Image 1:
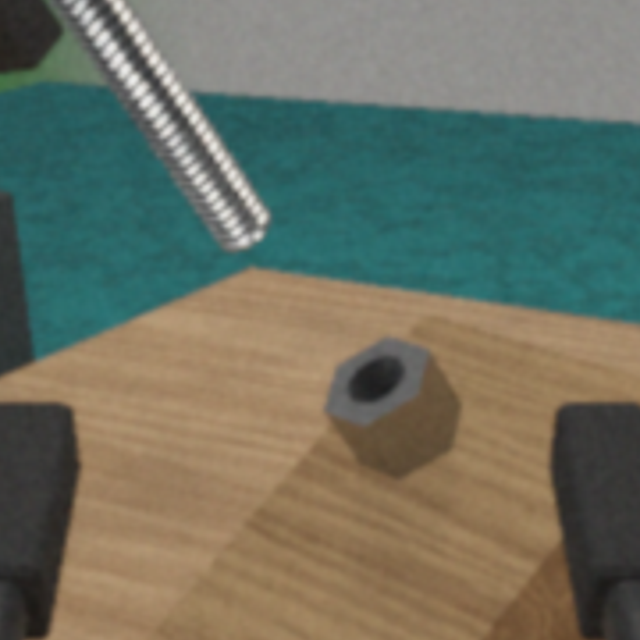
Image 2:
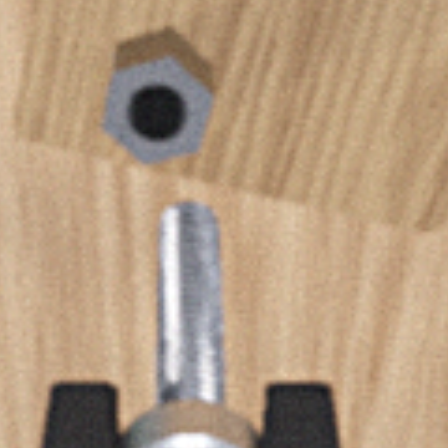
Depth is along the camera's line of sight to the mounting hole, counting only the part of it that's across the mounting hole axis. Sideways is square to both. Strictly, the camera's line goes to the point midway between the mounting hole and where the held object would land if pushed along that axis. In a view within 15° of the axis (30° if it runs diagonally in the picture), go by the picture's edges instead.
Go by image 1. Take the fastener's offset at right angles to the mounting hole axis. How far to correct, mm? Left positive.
-3.8 mm
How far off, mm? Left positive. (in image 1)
3.8 mm
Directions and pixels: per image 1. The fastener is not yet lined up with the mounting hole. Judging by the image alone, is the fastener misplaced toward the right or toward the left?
Toward the left
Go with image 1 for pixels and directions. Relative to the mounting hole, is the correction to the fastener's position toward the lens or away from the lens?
Away from the lens
